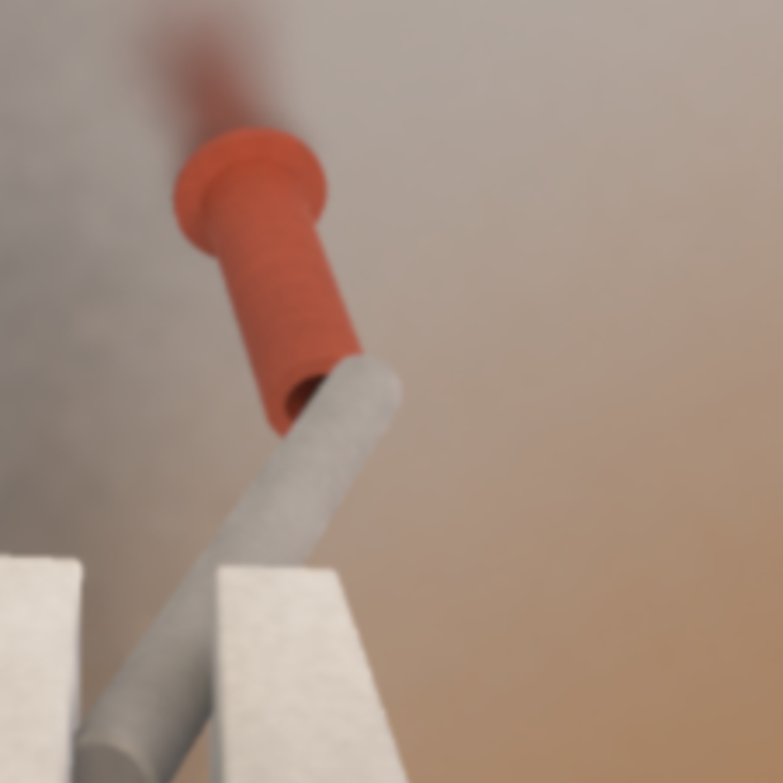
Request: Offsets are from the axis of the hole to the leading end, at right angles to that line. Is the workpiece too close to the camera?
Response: Yes.

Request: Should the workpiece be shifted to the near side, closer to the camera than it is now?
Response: No

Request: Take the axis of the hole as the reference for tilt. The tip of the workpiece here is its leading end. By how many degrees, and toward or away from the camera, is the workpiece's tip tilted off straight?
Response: 28 degrees, away from the camera.

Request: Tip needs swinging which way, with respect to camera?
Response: Toward the camera.

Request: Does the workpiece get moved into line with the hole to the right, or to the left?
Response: left

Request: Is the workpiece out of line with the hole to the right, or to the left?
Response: right

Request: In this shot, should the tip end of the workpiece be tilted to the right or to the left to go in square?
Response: It should be tilted to the left.

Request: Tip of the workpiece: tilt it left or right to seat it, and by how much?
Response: Left by 20°

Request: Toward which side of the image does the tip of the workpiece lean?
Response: Right
